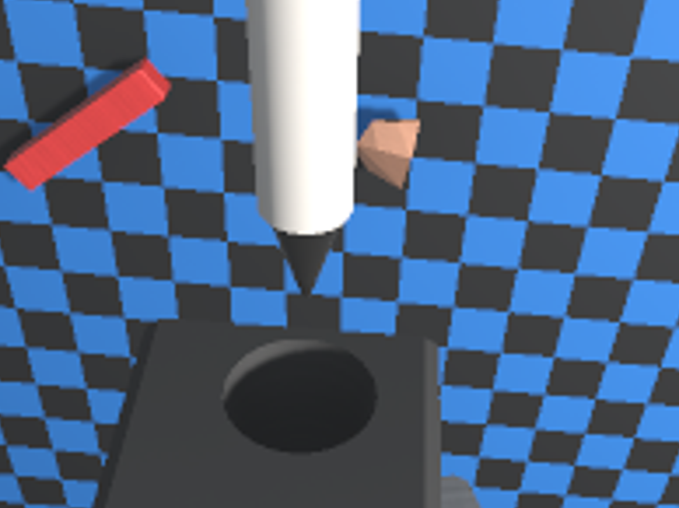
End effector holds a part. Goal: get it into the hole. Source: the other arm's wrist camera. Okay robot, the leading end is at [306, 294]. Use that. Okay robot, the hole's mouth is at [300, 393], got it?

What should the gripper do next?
Shift the part 6 mm closer to the camera. Then push it straight in.
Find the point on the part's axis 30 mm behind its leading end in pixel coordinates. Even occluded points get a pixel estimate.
[303, 50]
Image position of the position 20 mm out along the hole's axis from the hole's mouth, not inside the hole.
[301, 260]
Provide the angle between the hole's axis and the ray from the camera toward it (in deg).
42 degrees
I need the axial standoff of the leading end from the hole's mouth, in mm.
10 mm
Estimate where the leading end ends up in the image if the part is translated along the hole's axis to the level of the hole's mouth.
[305, 353]
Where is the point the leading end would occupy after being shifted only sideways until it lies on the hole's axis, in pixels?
[301, 334]
